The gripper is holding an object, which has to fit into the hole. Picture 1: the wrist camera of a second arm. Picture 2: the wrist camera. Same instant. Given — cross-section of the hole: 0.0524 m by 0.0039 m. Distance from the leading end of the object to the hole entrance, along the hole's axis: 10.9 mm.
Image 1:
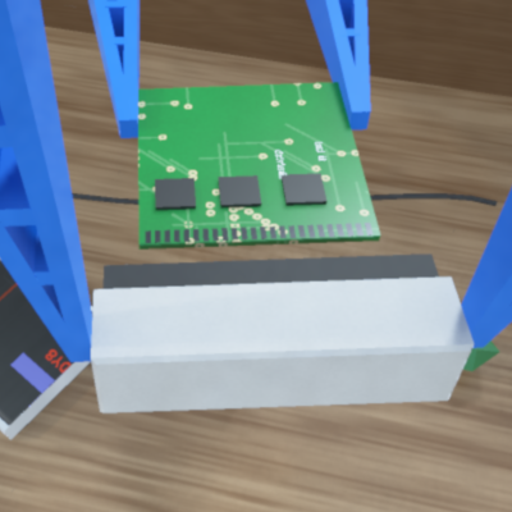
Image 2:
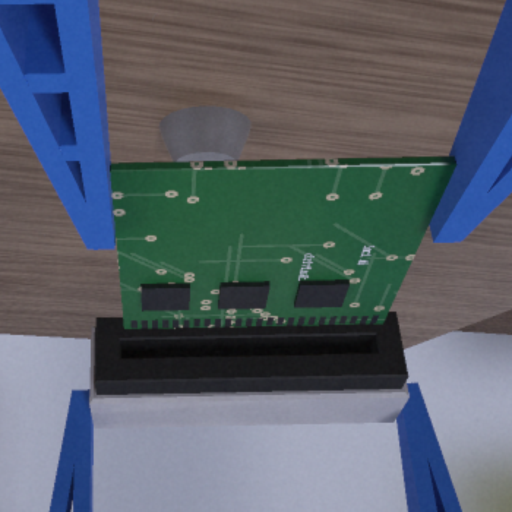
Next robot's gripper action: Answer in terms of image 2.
It's lined up and straight, so guide it straight in.
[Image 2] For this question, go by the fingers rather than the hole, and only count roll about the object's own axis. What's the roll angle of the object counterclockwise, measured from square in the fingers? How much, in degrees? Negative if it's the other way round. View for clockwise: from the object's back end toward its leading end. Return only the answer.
0
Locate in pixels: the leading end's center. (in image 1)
(259, 243)
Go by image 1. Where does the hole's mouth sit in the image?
(264, 282)
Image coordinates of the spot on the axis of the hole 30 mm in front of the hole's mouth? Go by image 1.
(251, 181)
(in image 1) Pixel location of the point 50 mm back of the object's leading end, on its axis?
(239, 97)
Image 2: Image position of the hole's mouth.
(248, 345)
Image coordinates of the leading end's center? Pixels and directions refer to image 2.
(253, 323)
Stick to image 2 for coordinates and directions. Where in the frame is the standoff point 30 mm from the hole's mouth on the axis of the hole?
(261, 276)
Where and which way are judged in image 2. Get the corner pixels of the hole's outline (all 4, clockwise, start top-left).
(120, 339), (375, 334), (379, 352), (120, 357)
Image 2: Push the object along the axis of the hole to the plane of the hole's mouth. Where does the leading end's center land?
(248, 345)
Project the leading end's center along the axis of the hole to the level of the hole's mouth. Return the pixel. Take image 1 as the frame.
(264, 282)
